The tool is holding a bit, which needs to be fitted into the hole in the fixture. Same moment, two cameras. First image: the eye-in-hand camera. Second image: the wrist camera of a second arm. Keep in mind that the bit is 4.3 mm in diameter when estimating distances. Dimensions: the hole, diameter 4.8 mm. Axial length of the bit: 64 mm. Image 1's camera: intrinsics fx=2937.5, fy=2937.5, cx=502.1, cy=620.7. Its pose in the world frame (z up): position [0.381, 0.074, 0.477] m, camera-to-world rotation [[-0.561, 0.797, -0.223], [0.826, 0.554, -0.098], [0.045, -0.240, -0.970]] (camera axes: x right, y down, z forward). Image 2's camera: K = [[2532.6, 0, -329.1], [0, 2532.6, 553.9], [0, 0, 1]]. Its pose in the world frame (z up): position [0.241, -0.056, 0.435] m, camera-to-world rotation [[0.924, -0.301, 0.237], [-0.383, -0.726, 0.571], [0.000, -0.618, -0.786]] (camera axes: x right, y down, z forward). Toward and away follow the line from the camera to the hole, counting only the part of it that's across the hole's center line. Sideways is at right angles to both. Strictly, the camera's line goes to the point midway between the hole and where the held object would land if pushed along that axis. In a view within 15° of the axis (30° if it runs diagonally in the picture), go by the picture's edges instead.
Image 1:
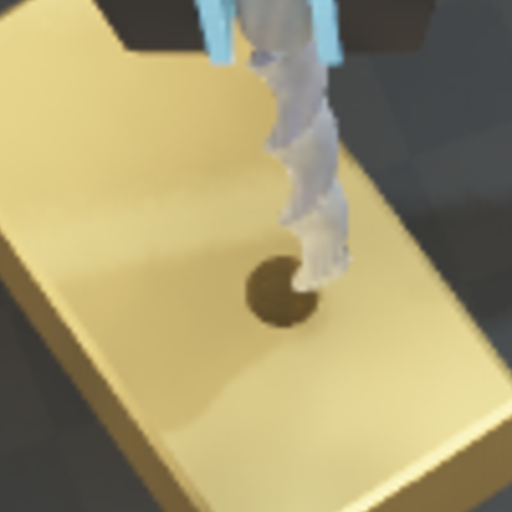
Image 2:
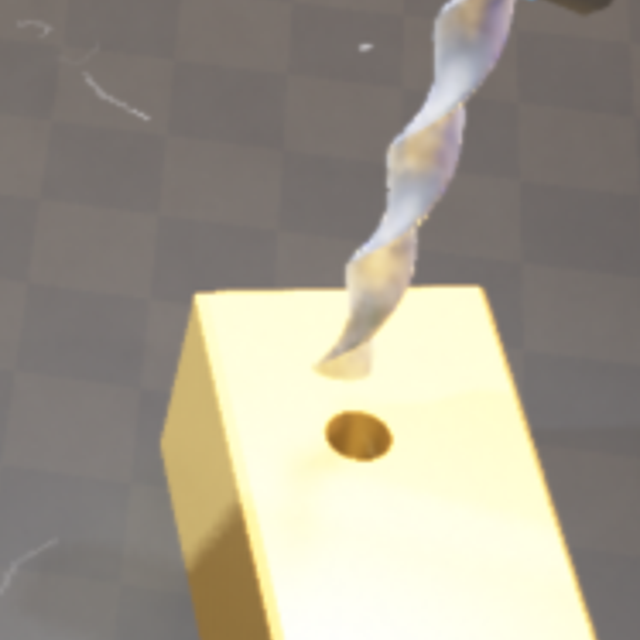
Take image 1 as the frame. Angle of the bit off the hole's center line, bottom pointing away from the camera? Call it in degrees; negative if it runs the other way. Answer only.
0
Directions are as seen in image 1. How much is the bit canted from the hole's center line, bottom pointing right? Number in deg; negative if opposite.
3
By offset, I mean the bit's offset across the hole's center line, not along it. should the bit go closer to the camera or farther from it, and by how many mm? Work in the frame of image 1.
farther from the camera, 1 mm
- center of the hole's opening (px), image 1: [282, 291]
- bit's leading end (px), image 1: [321, 271]
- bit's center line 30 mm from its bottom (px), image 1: [287, 64]
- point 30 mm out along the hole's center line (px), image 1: [267, 96]
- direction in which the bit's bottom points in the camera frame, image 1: [0.00, 0.24, 0.97]
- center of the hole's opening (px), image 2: [358, 435]
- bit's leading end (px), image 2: [341, 370]
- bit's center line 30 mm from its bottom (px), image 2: [466, 41]
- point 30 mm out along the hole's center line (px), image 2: [463, 113]
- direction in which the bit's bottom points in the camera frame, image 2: [-0.04, 0.60, 0.80]
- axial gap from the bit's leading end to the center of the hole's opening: 0.5 cm
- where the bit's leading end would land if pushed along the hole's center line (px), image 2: [327, 417]
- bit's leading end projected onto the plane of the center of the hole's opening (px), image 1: [323, 298]
